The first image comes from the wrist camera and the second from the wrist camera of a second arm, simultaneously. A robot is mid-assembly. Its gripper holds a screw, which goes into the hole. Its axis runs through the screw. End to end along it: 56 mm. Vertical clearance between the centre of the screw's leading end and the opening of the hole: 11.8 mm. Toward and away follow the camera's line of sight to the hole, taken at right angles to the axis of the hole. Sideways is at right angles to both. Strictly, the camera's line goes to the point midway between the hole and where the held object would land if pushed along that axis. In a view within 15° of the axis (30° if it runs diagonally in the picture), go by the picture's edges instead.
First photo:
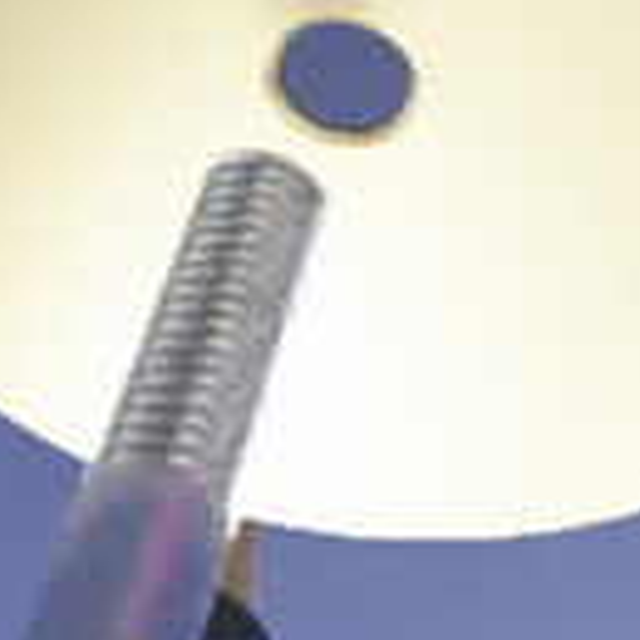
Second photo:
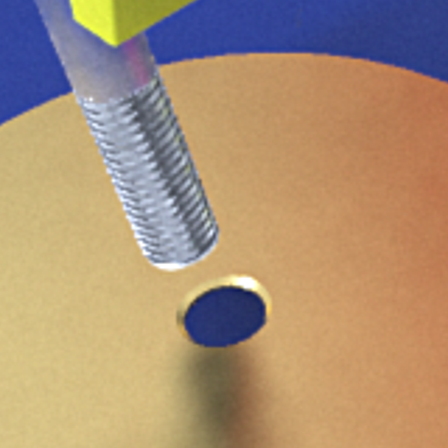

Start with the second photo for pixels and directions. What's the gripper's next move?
Swing the screw's tail end 5° to the right, pivoting on its tip. Move the screw 2.8 mm to the right and 2.4 mm toward the viewer. Then guide it straight in.
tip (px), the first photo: (268, 194)
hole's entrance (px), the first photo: (341, 85)
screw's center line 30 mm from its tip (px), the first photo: (151, 524)
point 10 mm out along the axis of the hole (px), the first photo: (319, 167)
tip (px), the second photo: (182, 243)
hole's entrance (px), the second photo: (224, 311)
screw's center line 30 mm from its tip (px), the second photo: (111, 68)
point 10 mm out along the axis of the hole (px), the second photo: (211, 259)
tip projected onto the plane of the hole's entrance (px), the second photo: (198, 303)
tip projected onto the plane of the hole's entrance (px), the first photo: (297, 96)
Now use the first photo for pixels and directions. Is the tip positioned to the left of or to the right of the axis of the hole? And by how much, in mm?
left, 3.0 mm
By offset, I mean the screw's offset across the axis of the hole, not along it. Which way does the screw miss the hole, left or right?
left
